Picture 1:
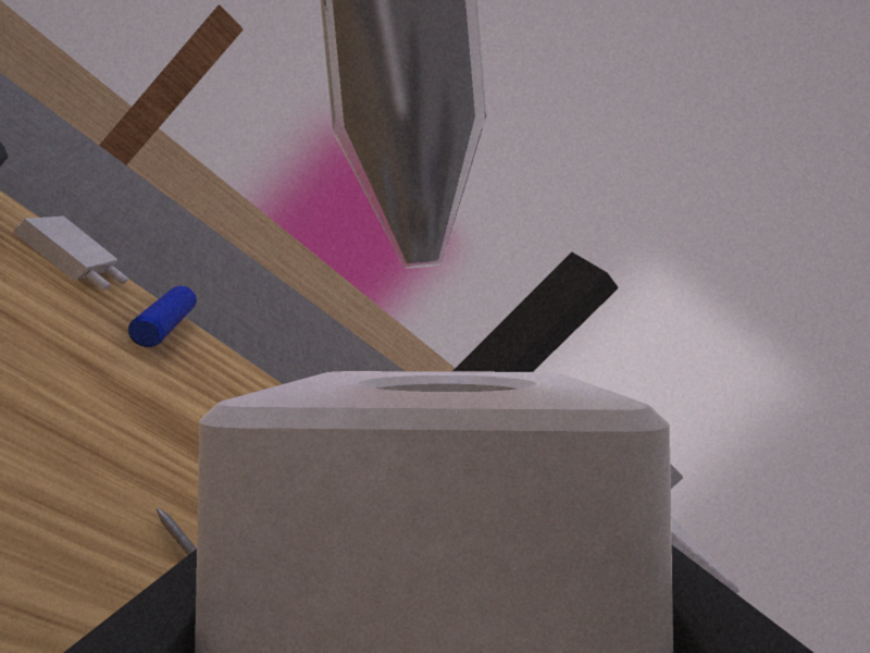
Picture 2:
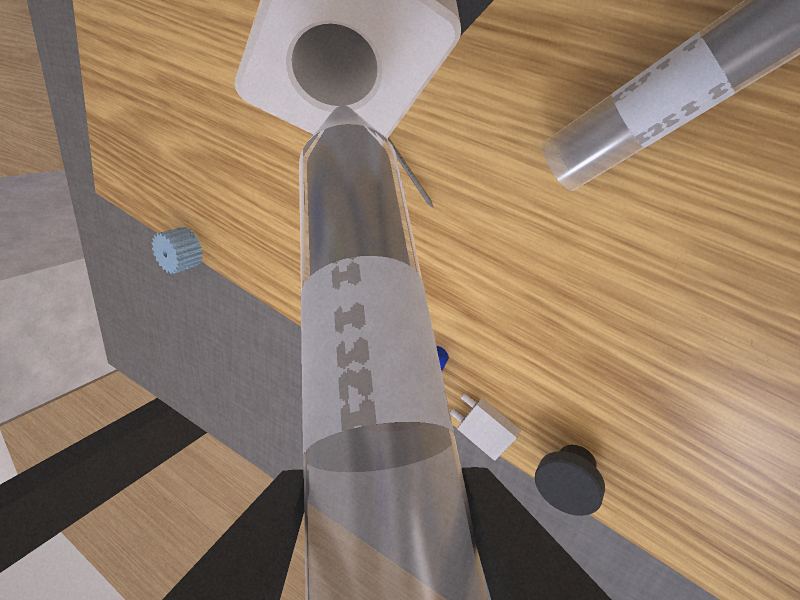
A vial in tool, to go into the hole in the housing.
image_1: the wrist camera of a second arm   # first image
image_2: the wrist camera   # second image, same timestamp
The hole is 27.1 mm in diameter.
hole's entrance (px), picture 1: (446, 382)
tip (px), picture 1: (422, 266)
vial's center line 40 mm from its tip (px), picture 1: (401, 28)
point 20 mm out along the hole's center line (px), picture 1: (446, 265)
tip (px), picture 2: (343, 115)
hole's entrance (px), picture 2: (334, 70)
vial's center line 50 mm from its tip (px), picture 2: (357, 240)
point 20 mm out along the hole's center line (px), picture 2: (330, 109)
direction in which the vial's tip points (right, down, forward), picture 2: [-0.14, -0.81, 0.57]
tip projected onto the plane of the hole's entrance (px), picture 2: (346, 77)
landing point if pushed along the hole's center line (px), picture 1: (422, 381)
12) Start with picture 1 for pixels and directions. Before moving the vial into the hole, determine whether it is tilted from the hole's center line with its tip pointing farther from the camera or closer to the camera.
farther
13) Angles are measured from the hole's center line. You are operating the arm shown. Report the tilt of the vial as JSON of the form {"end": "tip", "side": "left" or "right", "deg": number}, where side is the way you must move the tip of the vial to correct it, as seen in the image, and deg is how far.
{"end": "tip", "side": "left", "deg": 5}
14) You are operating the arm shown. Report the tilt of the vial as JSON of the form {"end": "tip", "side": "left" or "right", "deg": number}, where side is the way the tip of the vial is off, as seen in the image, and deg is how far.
{"end": "tip", "side": "right", "deg": 5}
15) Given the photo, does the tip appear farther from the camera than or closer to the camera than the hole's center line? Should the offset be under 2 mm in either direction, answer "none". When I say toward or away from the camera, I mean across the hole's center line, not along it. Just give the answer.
none
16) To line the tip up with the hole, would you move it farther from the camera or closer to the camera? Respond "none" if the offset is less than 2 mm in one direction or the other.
none
